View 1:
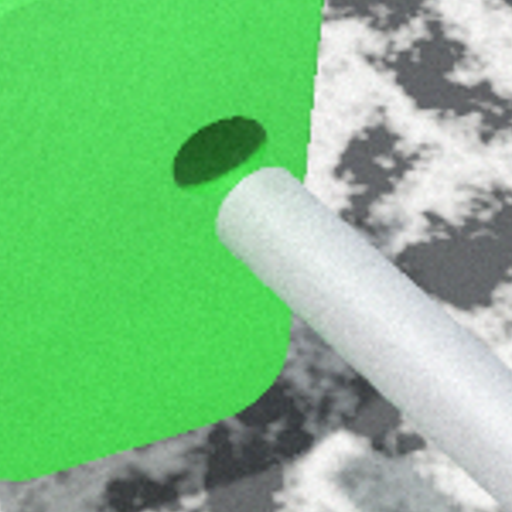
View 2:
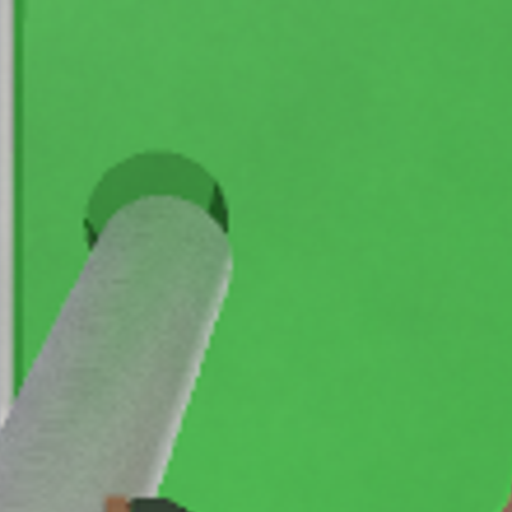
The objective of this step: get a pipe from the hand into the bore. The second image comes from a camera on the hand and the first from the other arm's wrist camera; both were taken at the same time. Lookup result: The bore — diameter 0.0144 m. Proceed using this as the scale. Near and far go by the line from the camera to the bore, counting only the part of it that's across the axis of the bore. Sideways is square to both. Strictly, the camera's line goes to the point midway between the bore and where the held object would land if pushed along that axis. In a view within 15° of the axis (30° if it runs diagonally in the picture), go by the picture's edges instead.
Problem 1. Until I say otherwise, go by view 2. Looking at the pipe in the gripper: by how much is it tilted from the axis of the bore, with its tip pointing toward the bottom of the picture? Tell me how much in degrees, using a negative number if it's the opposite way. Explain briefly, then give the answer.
Tip at (163,262)
50 mm back along its center line: (71,476)
If it were straight, that would be at (207,423)
The difference has a component of 58.5 px toward the bottom of the picture
At about 12.53 px/mm, that's 58.5 / 12.53 = 4.7 mm
Its rear end leans asin(4.7 / 50) = 5° that way, so its tip points toward the top of the picture
Answer: -5
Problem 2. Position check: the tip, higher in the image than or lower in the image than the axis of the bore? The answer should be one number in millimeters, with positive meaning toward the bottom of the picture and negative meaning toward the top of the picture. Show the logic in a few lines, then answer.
Tip at (163,262), bore at (156,222)
Gap along the axis ≈ 11.7 mm
Pushed straight in, it lands at (155,233)
Its miss has a component of 11.0 px toward the bottom of the picture
Scale that way ≈ 9.85 px/mm
Offset = 11.0 / 9.85 = 1.1 mm
Answer: 1.1
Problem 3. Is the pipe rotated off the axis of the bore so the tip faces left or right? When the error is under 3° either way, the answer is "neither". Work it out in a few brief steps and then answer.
Tip at (163,262)
50 mm back along its center line: (71,476)
If it were straight, that would be at (207,423)
The difference has a component of 133.7 px left
At about 13.19 px/mm, that's 133.7 / 13.19 = 10.1 mm
Its rear end leans asin(10.1 / 50) = 12° that way, so its tip points right
Answer: right
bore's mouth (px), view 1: (219,156)
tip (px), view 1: (255,208)
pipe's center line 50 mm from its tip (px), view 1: (499,431)
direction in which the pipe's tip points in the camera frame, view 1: [-0.55, -0.54, 0.64]
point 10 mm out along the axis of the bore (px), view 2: (163,246)
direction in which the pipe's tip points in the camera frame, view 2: [0.20, -0.46, 0.86]
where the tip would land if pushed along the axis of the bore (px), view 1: (220,150)
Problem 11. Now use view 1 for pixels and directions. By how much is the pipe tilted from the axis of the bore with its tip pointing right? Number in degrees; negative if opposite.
-13
